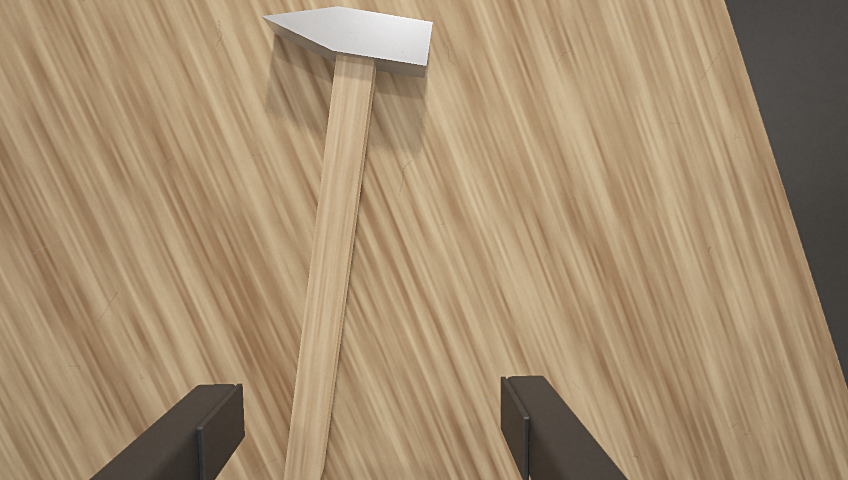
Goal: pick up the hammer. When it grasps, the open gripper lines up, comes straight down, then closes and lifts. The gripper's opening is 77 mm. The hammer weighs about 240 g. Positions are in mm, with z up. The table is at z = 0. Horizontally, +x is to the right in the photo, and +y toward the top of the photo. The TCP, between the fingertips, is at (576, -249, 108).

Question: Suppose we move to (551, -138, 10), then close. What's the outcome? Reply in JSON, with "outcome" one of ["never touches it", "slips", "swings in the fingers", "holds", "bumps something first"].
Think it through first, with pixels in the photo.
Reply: Open fingertips: (256, 104) and (410, 104)
Their height above the table: 10 mm
Way in: clear.
The fingers overlap it by 5 mm from their tips.
Width at the pads: 21 mm
Once gripped, the pads press on it head-on.
Weight: about 240 g
Center of mass: (359, 79), 12 mm horizontally from the middle of where it's gripped
The pads can hold that.
Answer: {"outcome": "holds"}

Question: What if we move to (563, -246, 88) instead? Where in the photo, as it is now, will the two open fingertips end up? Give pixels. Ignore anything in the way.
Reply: (224, 374) and (449, 368)

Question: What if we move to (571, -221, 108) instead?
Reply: (221, 318) and (483, 312)
